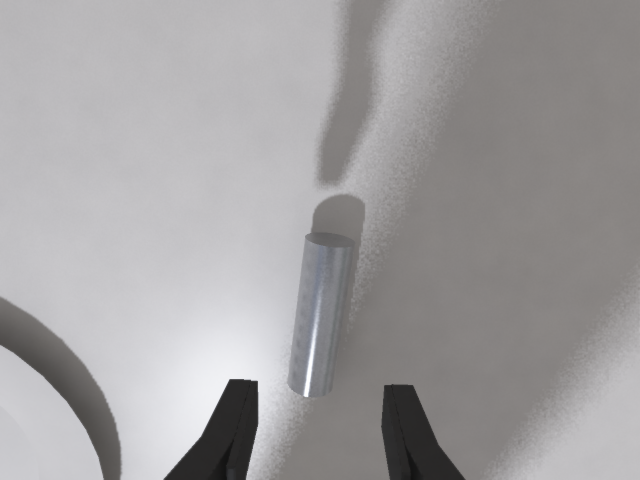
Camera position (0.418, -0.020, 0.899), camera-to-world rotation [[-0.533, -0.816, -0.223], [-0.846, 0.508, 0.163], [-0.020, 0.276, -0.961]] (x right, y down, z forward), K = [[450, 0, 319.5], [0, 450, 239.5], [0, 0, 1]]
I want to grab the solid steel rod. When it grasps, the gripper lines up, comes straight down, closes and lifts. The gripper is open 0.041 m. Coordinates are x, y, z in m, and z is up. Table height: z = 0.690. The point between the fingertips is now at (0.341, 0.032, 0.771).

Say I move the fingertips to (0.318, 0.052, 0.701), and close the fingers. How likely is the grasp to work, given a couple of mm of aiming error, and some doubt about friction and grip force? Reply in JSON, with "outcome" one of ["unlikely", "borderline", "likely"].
{"outcome": "borderline"}

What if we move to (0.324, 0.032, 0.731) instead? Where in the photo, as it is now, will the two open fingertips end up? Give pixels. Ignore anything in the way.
(294, 372) and (391, 376)

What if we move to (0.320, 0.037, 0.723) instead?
(290, 375) and (382, 378)

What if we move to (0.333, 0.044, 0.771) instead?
(241, 435) and (362, 439)
